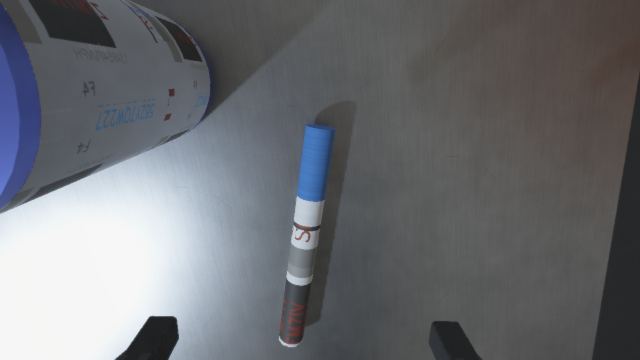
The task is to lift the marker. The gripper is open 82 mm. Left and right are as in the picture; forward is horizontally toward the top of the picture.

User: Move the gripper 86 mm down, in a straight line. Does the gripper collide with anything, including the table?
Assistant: No.

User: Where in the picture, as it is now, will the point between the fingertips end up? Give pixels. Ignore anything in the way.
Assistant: [308, 221]
